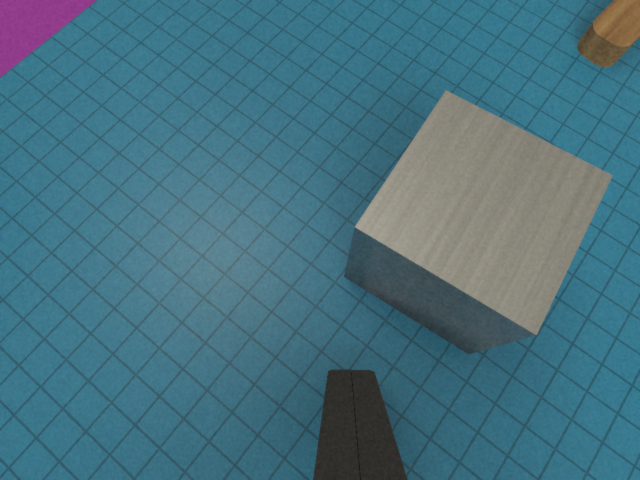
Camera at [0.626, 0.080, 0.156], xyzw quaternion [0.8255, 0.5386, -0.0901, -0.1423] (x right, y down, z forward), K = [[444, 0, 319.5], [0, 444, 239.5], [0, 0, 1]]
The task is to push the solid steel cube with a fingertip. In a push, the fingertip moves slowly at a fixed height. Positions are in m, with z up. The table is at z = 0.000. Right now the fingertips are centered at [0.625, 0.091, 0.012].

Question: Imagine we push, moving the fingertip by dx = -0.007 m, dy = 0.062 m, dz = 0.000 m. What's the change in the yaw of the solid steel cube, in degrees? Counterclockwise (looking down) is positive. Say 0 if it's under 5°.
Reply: 43
